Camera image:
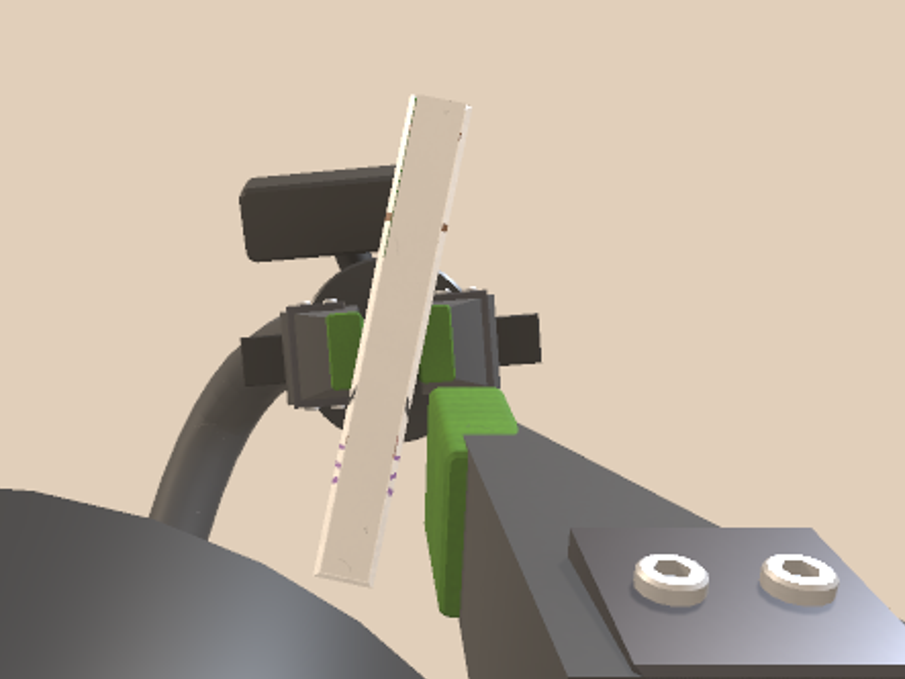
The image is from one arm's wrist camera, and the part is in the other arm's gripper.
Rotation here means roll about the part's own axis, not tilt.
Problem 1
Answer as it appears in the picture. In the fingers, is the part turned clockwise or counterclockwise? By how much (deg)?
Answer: 16 deg clockwise
